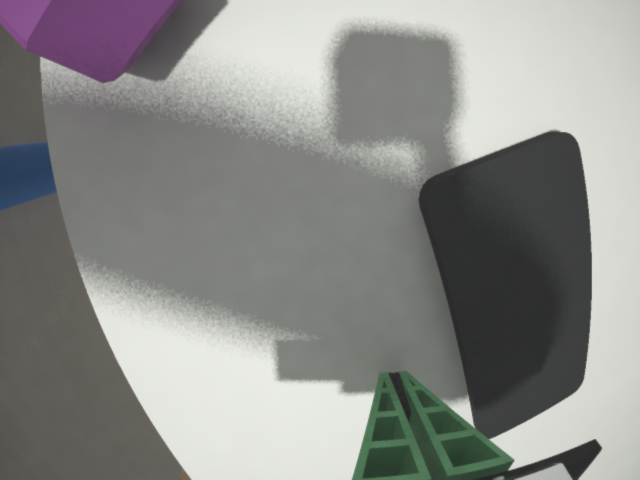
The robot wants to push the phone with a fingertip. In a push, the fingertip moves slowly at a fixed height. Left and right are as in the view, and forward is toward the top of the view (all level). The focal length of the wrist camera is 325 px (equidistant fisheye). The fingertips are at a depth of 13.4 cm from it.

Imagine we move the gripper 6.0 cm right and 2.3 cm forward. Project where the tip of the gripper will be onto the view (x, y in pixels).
(519, 325)

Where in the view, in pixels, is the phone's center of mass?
(530, 316)

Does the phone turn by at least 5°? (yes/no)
no

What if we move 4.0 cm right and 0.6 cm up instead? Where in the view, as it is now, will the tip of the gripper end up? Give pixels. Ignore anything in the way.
(476, 377)

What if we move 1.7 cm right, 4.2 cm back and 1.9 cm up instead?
(419, 459)

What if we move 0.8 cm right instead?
(409, 377)

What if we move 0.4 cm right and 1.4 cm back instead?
(396, 399)

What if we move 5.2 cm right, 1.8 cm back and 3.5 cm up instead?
(511, 443)

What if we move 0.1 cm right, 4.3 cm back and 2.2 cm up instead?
(390, 468)

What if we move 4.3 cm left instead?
(295, 380)
